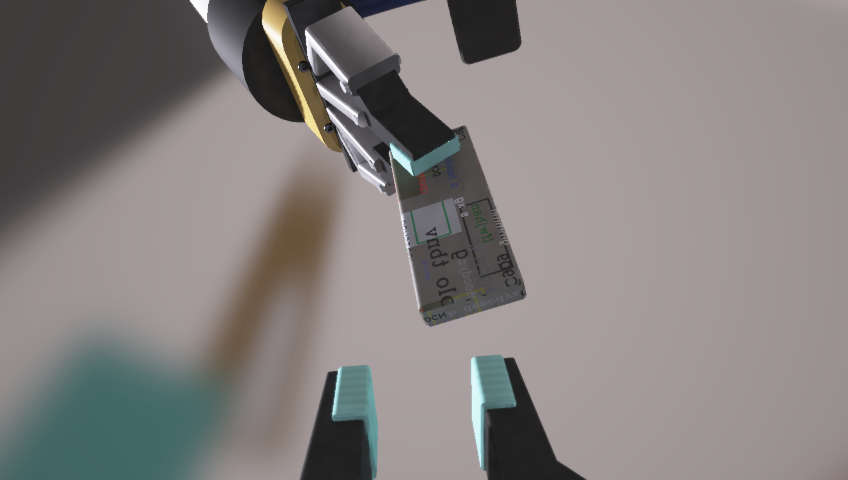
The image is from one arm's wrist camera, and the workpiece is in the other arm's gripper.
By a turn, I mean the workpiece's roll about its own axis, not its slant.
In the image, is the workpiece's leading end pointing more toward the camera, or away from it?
Toward

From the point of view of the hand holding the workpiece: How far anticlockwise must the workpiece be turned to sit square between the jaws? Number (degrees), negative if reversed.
5
